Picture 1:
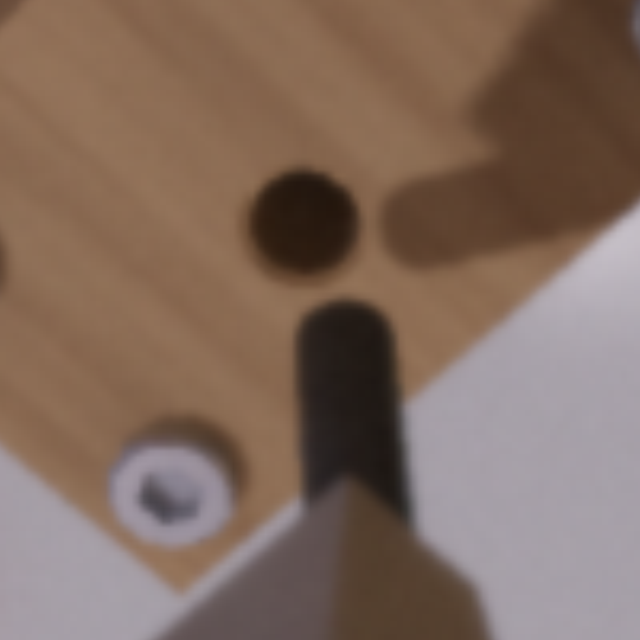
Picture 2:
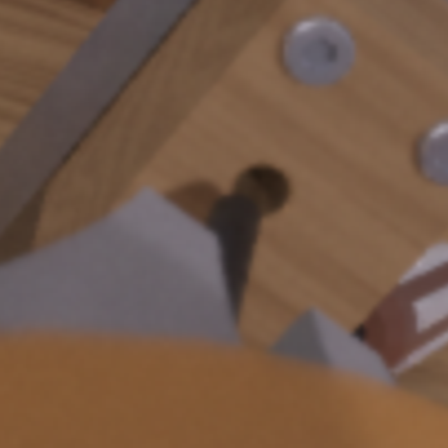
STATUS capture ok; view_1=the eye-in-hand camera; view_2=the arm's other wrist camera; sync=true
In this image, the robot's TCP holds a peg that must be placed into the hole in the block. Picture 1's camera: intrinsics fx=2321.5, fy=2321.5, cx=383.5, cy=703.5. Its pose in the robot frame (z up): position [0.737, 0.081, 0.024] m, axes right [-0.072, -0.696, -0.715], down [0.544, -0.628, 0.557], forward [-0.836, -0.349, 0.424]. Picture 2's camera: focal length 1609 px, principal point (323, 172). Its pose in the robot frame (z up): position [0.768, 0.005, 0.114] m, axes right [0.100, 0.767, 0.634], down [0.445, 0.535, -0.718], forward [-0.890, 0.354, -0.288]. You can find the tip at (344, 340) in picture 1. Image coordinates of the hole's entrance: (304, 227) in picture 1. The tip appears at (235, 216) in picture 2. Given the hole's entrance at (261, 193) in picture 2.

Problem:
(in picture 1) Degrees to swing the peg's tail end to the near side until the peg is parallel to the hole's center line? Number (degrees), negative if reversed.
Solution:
5
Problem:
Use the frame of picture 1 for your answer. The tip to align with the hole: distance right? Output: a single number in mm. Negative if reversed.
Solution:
-2.6
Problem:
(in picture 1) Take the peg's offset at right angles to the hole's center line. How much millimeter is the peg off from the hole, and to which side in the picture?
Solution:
2.6 mm to the right
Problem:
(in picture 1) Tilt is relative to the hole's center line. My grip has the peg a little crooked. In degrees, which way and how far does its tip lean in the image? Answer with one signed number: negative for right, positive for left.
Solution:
6°
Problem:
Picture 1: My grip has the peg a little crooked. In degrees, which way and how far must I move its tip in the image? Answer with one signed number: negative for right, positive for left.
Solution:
-6°
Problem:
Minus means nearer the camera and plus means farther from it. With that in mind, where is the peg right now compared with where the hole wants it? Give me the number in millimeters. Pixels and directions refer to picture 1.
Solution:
+1.6 mm
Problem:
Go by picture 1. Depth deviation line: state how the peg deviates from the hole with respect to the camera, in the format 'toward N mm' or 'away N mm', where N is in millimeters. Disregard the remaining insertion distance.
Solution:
away 1.6 mm
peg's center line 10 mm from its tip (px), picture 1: (354, 461)
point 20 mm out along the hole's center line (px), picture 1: (278, 418)
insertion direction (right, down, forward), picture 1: [0.03, -0.58, 0.81]
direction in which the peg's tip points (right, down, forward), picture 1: [-0.06, -0.66, 0.75]
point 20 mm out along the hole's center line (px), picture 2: (265, 289)
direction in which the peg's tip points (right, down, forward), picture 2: [0.04, -0.33, 0.94]
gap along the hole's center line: 8.6 mm
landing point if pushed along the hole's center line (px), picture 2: (235, 179)
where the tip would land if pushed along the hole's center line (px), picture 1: (351, 263)
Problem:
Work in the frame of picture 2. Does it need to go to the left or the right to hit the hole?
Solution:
right
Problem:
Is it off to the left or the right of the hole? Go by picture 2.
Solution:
left
